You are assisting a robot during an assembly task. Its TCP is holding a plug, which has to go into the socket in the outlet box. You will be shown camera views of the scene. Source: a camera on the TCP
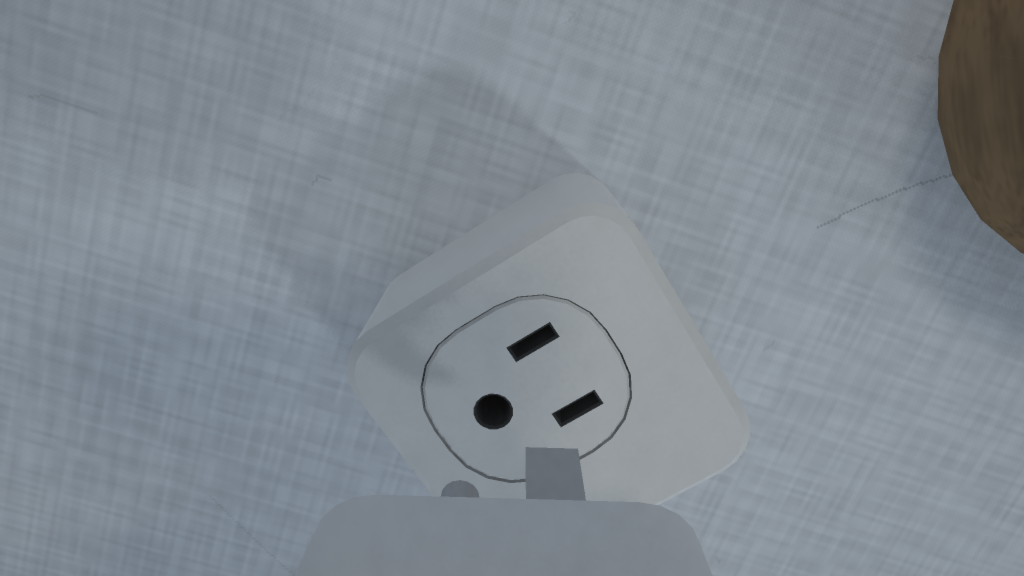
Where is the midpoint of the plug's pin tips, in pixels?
(507, 496)
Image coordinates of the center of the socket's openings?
(526, 392)
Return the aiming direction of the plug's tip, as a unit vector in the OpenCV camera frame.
[0.01, -0.29, 0.96]
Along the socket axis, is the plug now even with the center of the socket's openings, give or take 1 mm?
No
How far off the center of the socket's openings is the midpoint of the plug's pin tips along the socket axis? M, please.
0.0206 m
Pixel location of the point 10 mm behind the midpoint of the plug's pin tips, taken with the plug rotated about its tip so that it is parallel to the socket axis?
(506, 548)
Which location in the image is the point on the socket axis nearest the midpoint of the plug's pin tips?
(528, 466)
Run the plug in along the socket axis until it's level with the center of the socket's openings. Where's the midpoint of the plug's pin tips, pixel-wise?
(509, 417)
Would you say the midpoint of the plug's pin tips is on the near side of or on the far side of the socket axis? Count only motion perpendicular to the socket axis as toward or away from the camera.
Far side
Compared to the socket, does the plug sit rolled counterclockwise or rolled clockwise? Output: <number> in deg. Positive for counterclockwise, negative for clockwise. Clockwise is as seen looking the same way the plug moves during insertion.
-33.9
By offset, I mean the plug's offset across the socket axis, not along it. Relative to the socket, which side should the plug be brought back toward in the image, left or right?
Right
